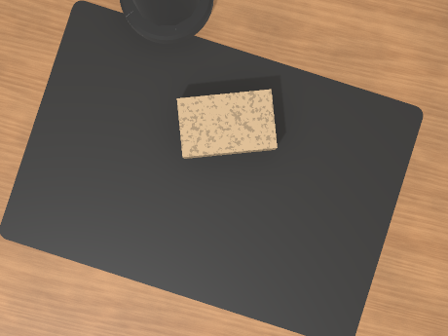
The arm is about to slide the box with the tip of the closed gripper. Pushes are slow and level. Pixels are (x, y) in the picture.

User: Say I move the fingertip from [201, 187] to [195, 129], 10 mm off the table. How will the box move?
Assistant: It slides, and turns clockwise by about 25° (seen from above).
